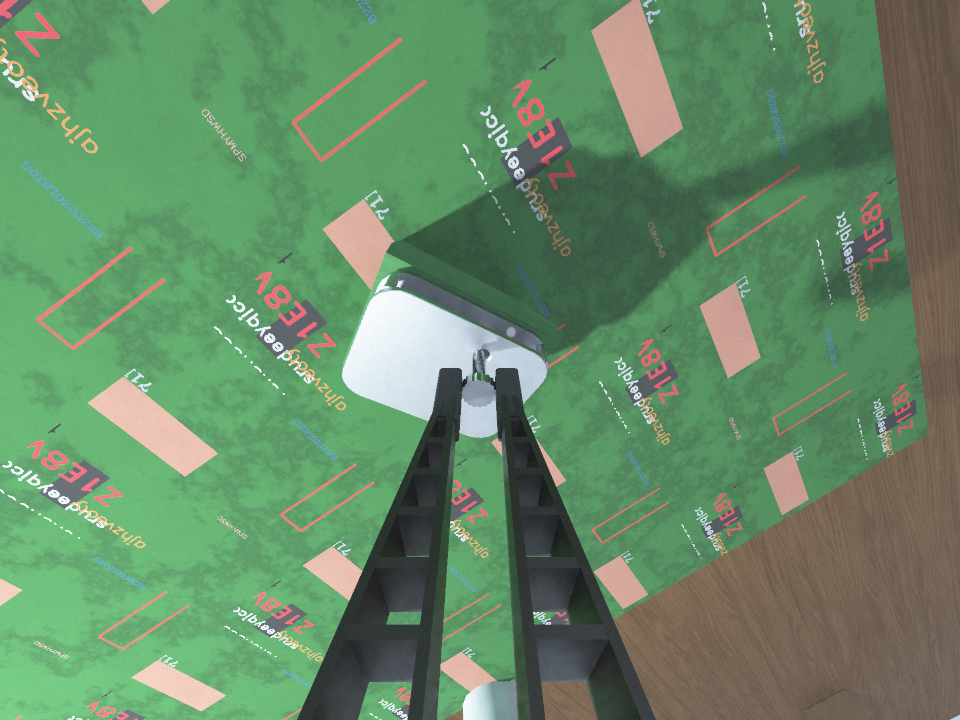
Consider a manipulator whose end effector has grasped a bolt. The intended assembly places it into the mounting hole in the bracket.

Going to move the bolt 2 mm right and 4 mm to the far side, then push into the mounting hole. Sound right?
No. Tilt the bolt's rear end 5° to the far side, pivoting on its tip. Then make that move, and push it straight in.
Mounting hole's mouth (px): [483, 355]
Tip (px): [478, 354]
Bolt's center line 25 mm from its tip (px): [478, 386]
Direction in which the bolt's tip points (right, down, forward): [0.00, -0.56, 0.83]
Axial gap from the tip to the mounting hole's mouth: 4 mm
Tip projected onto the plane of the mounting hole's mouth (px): [479, 349]
